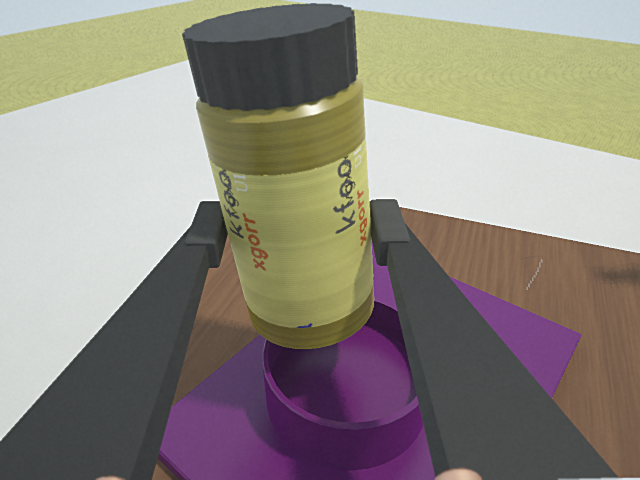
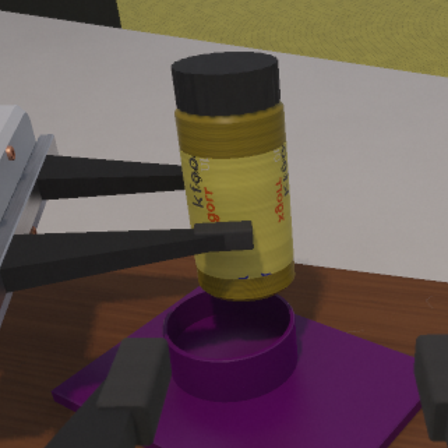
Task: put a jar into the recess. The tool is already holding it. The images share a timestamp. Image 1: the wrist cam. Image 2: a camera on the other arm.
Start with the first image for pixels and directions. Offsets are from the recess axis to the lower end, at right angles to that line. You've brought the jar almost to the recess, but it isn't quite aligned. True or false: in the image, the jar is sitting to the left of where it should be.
True
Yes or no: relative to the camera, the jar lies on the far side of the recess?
Yes
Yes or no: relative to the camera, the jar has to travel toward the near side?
Yes
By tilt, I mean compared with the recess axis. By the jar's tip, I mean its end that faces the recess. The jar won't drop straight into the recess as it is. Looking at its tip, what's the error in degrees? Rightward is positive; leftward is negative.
+6°
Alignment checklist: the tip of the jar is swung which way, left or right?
right
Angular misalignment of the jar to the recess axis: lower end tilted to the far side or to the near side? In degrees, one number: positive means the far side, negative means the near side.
0
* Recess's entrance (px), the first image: [348, 350]
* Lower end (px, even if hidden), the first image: [312, 306]
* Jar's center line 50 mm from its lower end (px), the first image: [287, 143]
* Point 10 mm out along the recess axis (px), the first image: [349, 325]
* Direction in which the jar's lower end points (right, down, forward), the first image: [0.10, 0.82, 0.56]
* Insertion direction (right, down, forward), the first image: [0.00, 0.82, 0.57]
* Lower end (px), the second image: [247, 281]
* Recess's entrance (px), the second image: [228, 320]
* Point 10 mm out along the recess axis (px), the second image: [225, 297]
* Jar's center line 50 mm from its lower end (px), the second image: [233, 145]
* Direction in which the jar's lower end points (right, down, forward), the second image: [0.04, 0.82, 0.57]
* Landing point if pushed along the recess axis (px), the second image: [250, 303]
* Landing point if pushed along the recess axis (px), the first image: [312, 330]
